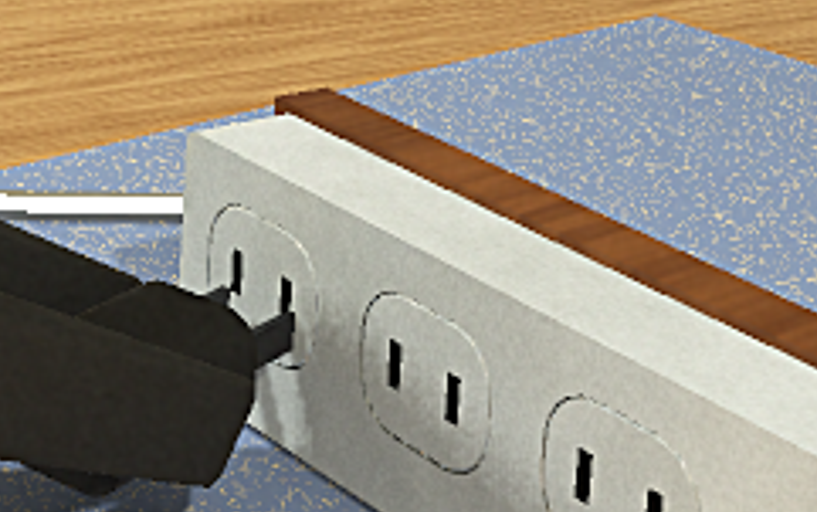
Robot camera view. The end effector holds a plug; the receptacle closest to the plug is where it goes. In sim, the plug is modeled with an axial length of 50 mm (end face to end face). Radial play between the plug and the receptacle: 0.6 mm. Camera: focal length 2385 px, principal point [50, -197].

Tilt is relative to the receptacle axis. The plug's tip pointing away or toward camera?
away
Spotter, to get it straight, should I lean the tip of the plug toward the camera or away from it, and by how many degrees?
Toward the camera, 14.0°
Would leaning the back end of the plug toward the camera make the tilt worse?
Yes
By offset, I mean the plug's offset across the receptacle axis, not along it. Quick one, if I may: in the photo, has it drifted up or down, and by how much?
Down, 4.5 mm
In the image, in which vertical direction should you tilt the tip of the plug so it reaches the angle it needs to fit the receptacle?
Down
